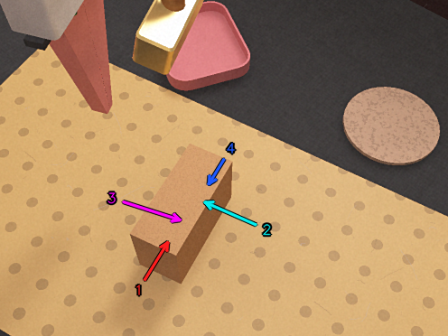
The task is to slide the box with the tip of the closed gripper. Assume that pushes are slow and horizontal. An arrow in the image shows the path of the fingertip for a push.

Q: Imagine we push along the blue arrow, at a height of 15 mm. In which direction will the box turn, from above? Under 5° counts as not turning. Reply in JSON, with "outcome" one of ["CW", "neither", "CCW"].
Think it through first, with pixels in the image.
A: The push goes from (223, 159) to (208, 183).
In the image, it goes mostly down.
The center of mass is at (185, 213). Projected to the push's height, it's at (186, 221).
The push's line passes through the center of mass.
Pushing down, through the center of mass, slides it with almost no turn.
Answer: {"outcome": "neither"}
